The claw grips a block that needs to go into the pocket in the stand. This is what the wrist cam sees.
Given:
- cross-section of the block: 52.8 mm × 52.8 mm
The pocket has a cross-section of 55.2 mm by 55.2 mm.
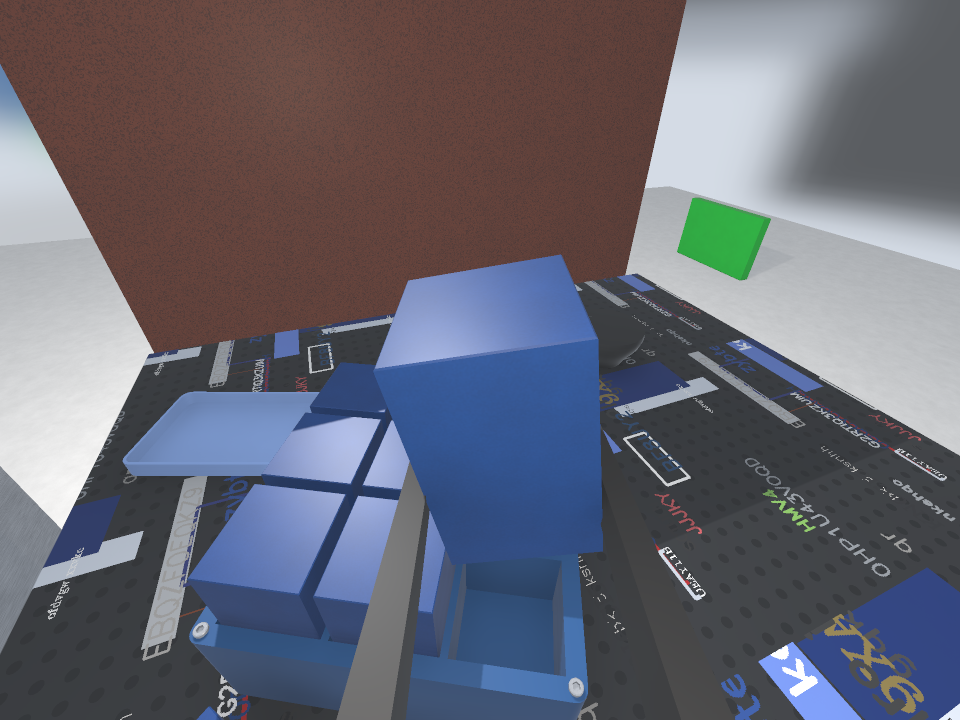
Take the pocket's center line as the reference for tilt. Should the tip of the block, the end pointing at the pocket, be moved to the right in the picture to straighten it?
No

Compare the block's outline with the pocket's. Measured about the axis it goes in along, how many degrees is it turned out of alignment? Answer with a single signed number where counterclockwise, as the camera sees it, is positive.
+7 degrees

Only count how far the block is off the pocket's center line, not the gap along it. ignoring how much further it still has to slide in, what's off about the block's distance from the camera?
it's too far
